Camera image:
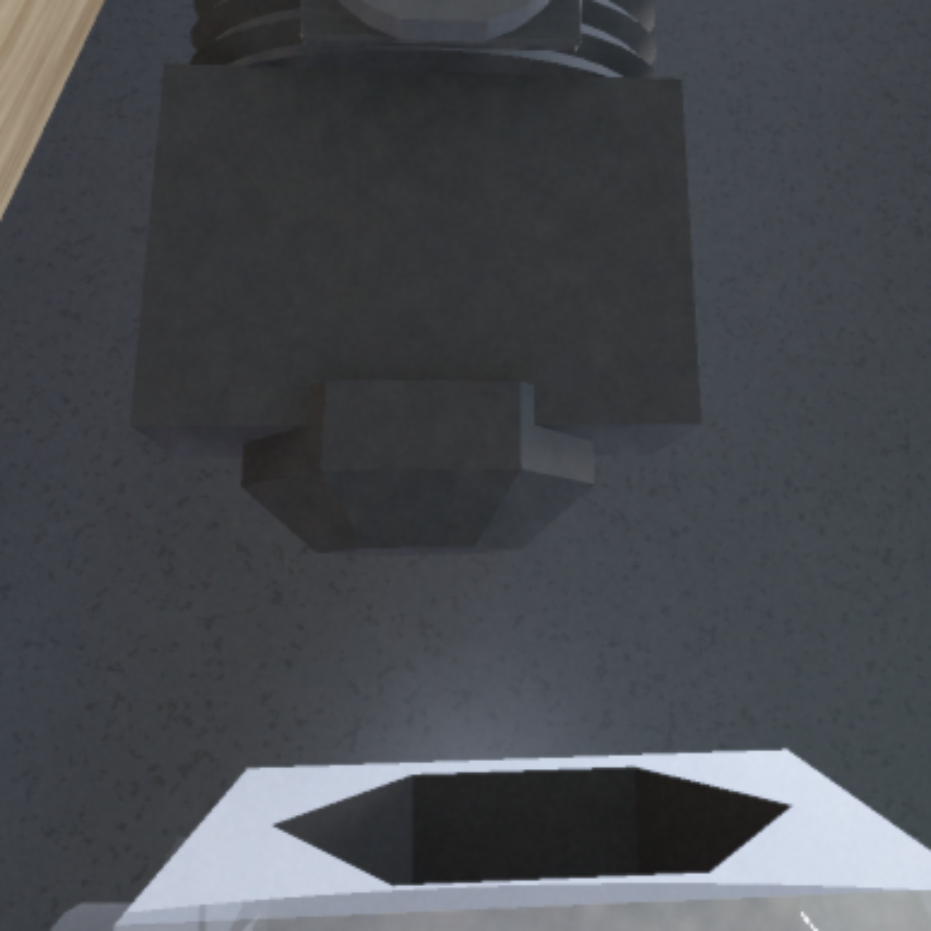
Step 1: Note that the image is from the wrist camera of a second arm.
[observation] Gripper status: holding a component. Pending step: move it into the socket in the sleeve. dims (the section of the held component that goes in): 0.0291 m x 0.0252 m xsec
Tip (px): x=419, y=551
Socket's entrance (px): x=536, y=815
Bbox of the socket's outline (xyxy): [283, 767, 784, 884]
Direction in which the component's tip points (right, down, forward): [0.02, 0.94, -0.33]

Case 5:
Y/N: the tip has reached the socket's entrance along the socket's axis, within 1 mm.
No
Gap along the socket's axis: 1.60 cm
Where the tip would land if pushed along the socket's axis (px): x=417, y=767

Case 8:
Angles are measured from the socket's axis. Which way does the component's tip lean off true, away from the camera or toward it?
Toward

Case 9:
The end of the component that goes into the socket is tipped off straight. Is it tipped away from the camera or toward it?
toward

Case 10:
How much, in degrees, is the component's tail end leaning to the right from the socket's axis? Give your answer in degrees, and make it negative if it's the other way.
0

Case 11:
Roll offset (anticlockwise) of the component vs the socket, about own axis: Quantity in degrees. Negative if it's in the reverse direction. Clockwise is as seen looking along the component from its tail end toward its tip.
2

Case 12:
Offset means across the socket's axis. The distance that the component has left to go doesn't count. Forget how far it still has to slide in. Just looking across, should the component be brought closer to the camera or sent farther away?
closer

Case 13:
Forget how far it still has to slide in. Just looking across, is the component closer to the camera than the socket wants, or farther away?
farther away
